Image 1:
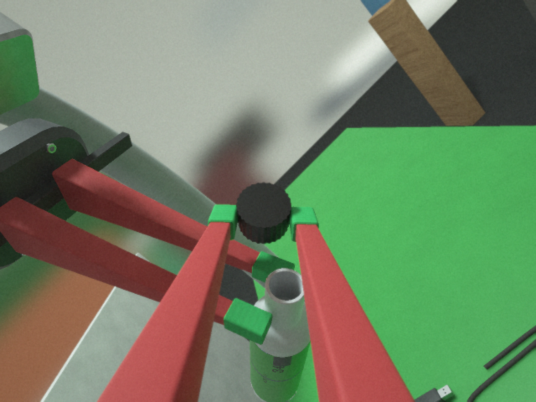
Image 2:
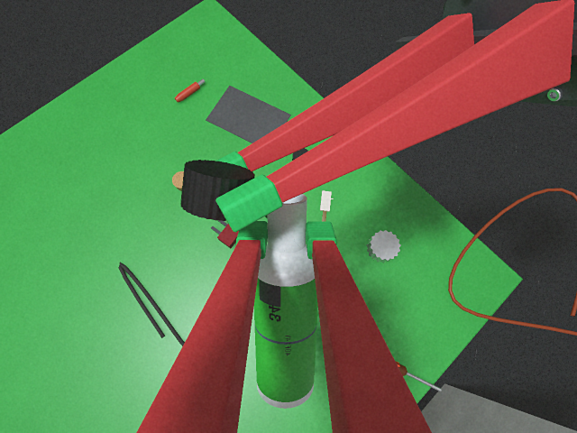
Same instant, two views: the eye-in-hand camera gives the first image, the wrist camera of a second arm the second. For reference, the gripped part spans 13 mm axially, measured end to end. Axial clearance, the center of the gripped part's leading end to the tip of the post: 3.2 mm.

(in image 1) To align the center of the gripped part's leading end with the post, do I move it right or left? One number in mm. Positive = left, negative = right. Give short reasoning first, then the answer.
Leading end at (263, 221), post at (285, 285)
Gap along the axis ≈ 3.2 mm
Pushed straight on, it lands at (263, 226)
Its miss has a component of 25.8 px left
Scale that way ≈ 2.51 px/mm
Offset = 25.8 / 2.51 = 10.3 mm
Final answer: -10.3

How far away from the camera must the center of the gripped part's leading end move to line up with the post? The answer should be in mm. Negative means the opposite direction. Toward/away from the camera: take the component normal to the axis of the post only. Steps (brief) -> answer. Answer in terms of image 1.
Image 1: leading end at (263, 221), post at (285, 285)
Image 2: leading end at (215, 207), post at (287, 197)
Let g be the gap along the axis, d the offset away from image 1's camera, and s the offset to the right in image 1
s ≈ -10.3 mm
In image 1 it looks 24.8 mm out along the axis: 0.54 g + 0.84 d + 0.06 s = 24.8
In image 2 it looks -3.6 mm out along the axis: 0.94 g - 0.12 d + 0.33 s = -3.6
Solving: g = 3.4 mm, d = 28.1 mm
Final answer: -28.1

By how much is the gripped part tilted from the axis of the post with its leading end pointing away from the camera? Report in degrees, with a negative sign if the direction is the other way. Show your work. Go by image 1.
Leading end at (263, 221)
10 mm back along its center line: (263, 208)
If it were straight, that would be at (264, 204)
The difference has a component of 3.4 px towards the camera
At about 1.75 px/mm, that's 3.4 / 1.75 = 1.9 mm
Its tail end leans asin(1.9 / 10) = 11° that way, so its leading end points away from the camera
Final answer: +11
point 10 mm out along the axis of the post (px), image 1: (287, 269)
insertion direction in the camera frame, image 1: [-0.03, 0.73, 0.69]
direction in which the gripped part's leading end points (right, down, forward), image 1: [-0.02, 0.58, 0.82]
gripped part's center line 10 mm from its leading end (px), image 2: (219, 178)
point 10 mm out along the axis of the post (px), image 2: (287, 171)
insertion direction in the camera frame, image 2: [-0.01, 0.92, 0.40]
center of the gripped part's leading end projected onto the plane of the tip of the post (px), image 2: (216, 216)

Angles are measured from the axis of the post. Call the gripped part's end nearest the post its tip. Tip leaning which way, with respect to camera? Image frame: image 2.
Toward the camera.

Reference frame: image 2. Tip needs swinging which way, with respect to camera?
Away from the camera.
